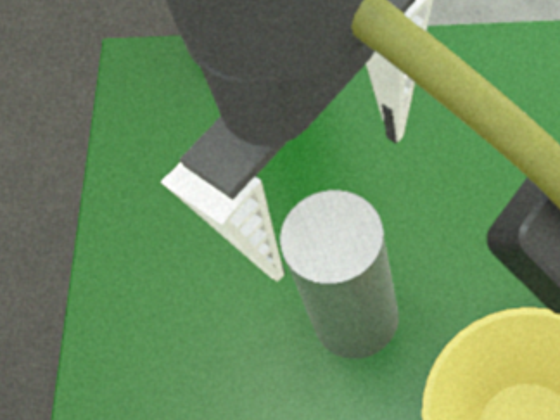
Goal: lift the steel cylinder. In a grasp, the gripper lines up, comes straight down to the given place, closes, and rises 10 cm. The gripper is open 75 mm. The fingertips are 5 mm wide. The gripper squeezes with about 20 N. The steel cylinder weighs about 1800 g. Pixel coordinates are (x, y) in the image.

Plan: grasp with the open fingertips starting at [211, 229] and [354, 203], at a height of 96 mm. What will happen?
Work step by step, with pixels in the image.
Way in: a finger hits the steel cylinder at [353, 194].
Answer: A finger hits the steel cylinder on the way in.
